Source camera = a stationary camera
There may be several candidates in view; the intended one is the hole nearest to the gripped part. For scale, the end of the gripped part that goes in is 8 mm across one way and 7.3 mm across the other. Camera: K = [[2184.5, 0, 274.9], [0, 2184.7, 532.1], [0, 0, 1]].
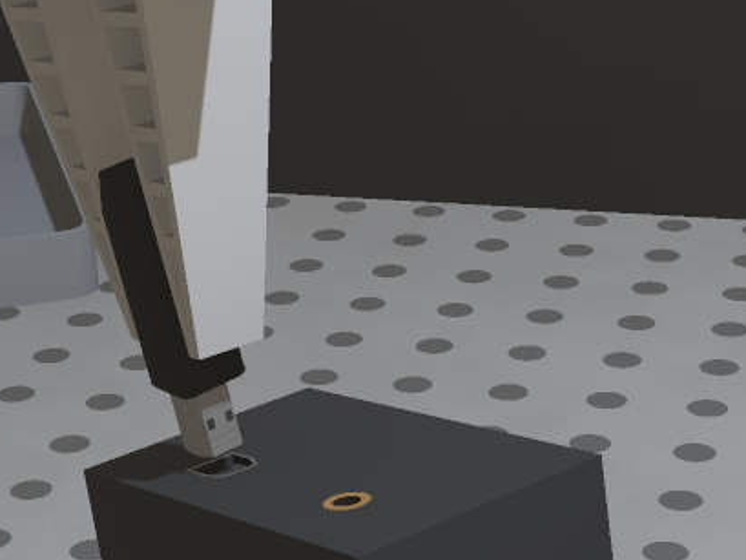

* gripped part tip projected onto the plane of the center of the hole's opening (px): (221, 467)

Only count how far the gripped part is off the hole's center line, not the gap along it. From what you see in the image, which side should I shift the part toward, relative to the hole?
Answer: The right
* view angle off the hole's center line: 72°

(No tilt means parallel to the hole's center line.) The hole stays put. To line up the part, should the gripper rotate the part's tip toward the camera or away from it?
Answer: Rotate the tip 5° toward the camera.

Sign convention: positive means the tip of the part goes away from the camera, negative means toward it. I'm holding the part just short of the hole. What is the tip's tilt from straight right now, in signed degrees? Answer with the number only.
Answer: 5
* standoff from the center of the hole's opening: 0.36 cm

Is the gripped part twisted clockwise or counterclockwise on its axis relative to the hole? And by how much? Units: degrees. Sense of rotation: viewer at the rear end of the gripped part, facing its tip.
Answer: 5° clockwise
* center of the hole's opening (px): (225, 466)
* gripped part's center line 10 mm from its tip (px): (202, 391)
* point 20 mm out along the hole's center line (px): (204, 348)
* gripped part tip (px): (217, 446)

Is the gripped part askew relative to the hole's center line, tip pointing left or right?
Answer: right
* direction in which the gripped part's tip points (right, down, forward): [0.24, 0.87, 0.42]
